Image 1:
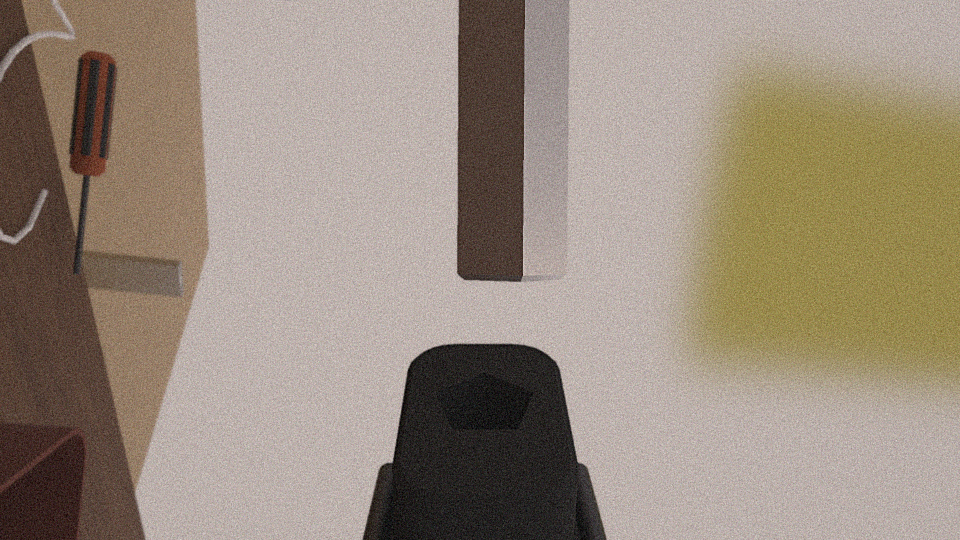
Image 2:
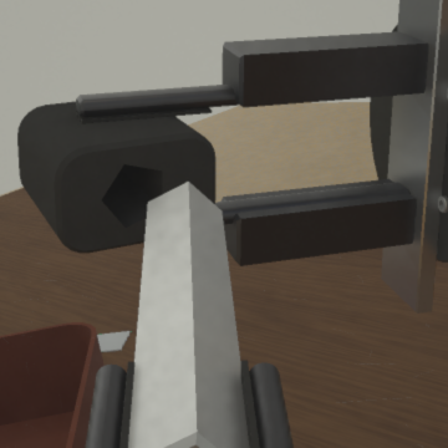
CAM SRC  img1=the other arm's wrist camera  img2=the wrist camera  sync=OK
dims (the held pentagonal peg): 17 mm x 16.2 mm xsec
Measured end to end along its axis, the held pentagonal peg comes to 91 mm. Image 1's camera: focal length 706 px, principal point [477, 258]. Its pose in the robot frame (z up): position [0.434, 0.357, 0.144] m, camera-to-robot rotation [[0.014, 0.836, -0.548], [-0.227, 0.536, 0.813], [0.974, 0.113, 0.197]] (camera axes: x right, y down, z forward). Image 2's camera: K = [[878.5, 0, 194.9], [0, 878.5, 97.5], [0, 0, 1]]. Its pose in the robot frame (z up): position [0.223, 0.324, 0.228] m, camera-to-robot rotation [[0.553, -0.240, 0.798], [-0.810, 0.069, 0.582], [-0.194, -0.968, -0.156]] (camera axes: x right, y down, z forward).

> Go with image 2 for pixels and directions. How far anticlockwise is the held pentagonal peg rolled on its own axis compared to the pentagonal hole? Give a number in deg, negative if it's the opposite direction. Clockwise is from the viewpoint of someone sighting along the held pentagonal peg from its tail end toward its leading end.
-26
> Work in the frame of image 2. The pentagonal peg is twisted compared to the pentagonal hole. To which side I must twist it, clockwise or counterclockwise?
Counterclockwise
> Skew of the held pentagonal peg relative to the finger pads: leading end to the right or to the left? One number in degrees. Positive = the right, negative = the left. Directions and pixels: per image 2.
0
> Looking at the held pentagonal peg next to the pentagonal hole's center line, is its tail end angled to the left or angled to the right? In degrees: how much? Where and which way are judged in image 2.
23° left
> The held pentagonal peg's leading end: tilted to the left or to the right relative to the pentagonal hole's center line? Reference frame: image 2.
right
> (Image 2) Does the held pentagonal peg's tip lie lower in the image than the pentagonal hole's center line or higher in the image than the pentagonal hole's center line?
higher
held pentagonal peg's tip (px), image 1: [508, 279]
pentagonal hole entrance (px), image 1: [484, 402]
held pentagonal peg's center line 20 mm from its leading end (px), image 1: [509, 149]
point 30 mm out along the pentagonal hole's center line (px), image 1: [485, 241]
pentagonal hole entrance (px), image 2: [135, 194]
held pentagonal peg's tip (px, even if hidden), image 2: [183, 216]
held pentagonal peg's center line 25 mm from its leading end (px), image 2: [184, 265]
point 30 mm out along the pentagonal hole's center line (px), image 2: [181, 241]
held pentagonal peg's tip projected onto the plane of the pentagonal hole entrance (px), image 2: [144, 180]
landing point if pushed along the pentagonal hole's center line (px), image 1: [505, 411]
